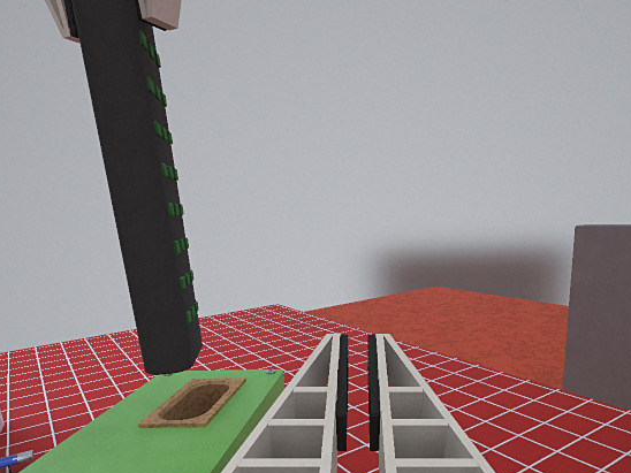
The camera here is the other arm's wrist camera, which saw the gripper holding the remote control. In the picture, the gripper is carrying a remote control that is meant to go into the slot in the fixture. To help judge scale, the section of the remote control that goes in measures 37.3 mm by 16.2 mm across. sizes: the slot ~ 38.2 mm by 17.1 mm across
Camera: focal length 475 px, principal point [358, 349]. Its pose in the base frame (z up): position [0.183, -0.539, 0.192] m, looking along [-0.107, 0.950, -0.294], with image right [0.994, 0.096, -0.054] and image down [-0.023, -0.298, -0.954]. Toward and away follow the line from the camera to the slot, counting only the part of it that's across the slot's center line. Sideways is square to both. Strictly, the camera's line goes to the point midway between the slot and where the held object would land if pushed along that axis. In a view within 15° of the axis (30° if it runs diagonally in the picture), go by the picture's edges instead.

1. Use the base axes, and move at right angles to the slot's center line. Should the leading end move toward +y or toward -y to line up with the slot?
+y
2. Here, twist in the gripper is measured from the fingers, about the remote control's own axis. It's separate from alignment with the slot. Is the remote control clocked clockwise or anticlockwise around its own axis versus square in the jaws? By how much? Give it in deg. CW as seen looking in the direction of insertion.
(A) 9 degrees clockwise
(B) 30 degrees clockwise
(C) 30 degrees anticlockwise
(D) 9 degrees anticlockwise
C
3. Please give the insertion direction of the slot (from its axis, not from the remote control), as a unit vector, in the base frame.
[0.00, 0.00, -1.00]
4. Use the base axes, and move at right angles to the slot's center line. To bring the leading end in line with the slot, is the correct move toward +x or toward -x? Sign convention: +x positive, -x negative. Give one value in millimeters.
-0.7
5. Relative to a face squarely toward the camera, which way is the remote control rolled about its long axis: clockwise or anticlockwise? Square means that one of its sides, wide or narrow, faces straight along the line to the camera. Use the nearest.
Clockwise
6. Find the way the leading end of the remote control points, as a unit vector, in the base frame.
[0.00, 0.00, -1.00]
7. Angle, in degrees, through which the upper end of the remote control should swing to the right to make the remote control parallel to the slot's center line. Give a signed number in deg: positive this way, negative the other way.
0
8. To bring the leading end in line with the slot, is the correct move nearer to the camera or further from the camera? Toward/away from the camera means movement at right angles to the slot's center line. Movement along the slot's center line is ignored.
Further
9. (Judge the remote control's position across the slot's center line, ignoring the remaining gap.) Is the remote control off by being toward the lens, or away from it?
Toward the lens, 11.6 mm.
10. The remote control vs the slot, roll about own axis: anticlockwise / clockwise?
Anticlockwise
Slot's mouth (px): [197, 398]
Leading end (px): [176, 358]
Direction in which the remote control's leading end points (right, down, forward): [0.05, 0.95, 0.29]
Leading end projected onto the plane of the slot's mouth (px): [185, 411]
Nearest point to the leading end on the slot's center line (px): [189, 348]
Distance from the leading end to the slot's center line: 12.7 mm
